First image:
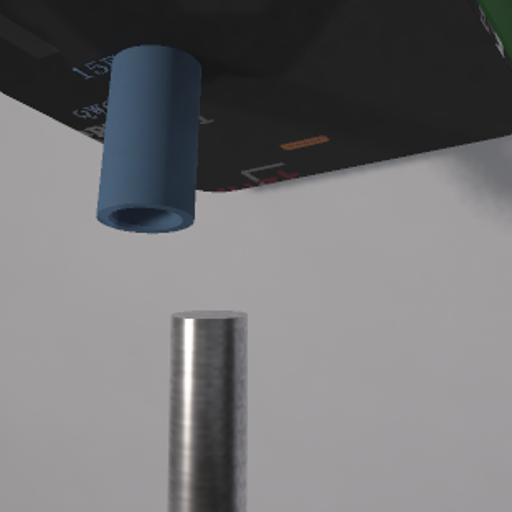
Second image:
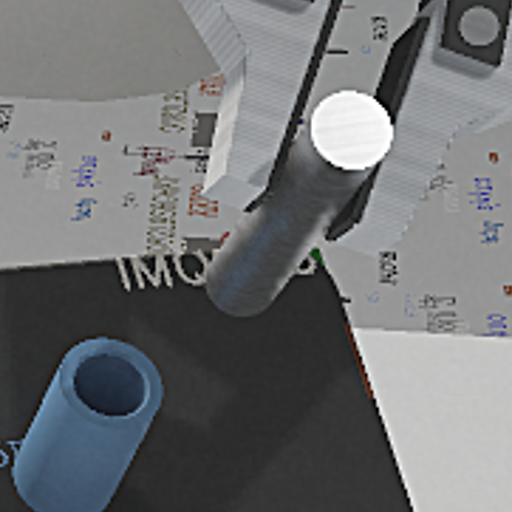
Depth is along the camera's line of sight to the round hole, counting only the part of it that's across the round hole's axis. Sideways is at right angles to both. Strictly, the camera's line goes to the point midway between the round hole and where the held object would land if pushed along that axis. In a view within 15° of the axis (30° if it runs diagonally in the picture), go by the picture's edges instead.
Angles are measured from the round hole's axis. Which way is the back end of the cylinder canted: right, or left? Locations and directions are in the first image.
It's canted right.
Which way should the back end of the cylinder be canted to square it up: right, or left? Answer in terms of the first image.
It should be canted left.
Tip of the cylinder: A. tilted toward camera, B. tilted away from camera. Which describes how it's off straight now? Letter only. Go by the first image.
A
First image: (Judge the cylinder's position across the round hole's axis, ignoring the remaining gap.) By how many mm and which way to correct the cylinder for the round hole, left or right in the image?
8.8 mm left
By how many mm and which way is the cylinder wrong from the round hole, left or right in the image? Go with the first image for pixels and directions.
8.8 mm right
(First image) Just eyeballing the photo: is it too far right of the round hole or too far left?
It's too far right.
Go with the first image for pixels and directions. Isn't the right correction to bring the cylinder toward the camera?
No
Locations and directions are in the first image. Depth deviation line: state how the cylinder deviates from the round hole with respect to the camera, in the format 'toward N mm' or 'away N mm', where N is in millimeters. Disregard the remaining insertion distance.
toward 12.1 mm
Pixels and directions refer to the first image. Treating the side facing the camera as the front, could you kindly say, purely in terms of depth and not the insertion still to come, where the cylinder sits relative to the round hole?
In front of it
